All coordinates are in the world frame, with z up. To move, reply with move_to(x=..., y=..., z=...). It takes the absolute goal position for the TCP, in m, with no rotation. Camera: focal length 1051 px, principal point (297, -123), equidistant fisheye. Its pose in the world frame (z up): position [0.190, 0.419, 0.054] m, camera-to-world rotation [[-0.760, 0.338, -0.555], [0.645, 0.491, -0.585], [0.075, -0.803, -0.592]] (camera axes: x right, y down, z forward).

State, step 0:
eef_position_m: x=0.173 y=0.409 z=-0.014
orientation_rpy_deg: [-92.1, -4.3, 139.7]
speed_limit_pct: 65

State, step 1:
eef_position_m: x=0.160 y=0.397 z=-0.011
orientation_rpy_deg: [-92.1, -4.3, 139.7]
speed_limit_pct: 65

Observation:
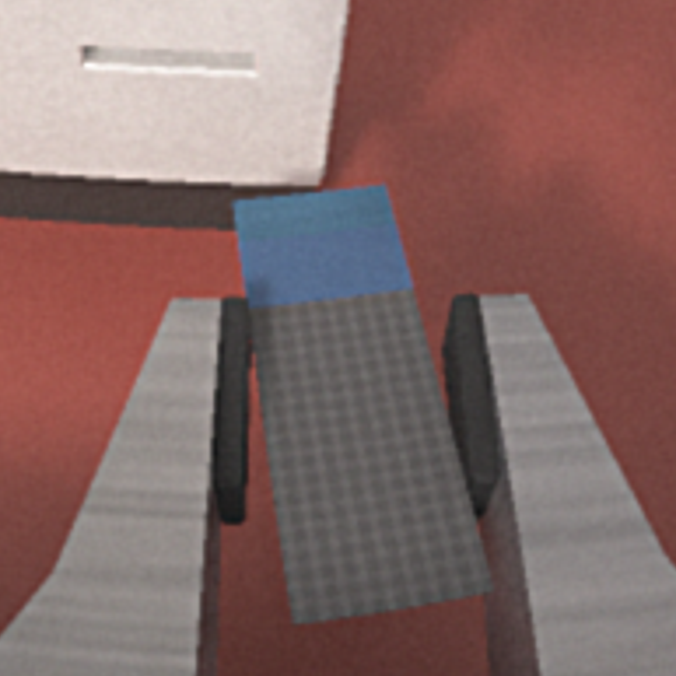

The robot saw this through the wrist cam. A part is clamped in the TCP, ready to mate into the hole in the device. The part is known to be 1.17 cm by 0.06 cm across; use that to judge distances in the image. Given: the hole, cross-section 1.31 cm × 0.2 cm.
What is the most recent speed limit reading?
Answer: 65%
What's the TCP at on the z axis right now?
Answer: -0.011
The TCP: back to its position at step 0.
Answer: move_to(x=0.173, y=0.409, z=-0.014)
